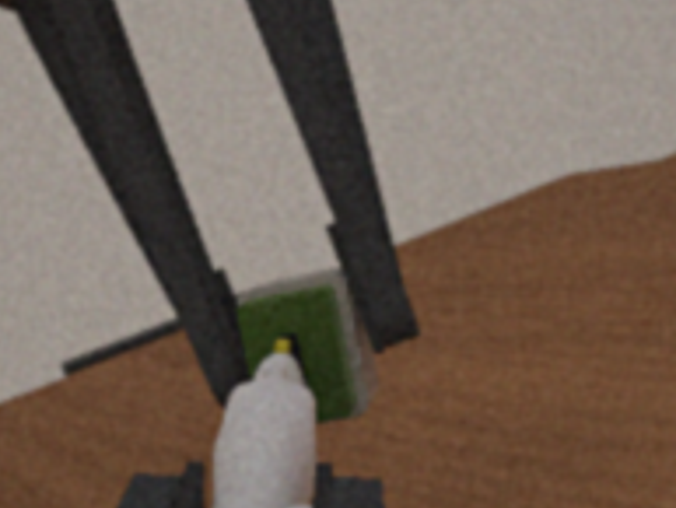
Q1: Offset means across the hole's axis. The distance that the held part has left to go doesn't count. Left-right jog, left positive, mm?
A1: -1 mm

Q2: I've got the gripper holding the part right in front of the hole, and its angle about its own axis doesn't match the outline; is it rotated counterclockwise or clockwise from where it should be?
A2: It's rotated 12° clockwise from where it should be.

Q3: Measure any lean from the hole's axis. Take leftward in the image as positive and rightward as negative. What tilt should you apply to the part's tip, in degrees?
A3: -6°

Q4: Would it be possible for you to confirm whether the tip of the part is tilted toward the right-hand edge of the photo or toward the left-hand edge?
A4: It is tilted toward the left-hand edge.

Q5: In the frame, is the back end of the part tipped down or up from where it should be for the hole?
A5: down
